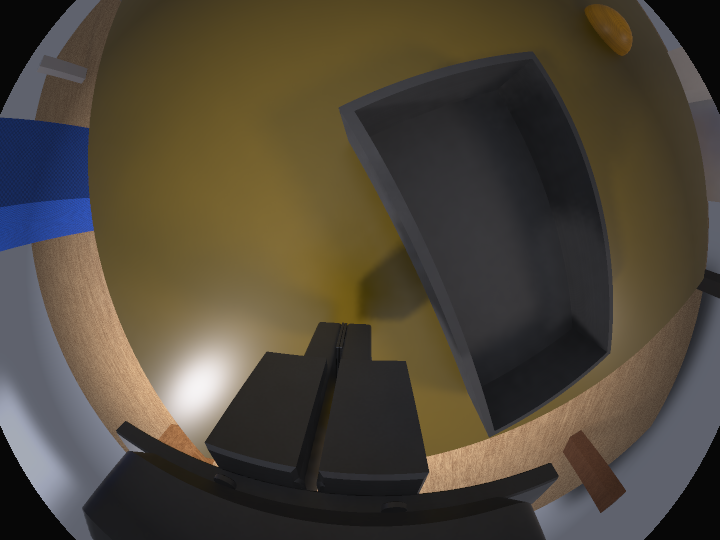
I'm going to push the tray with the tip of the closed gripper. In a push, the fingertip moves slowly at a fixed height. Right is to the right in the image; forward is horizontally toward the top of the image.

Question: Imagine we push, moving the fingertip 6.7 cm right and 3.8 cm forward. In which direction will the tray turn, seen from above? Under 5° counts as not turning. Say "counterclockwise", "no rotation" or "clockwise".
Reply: no rotation
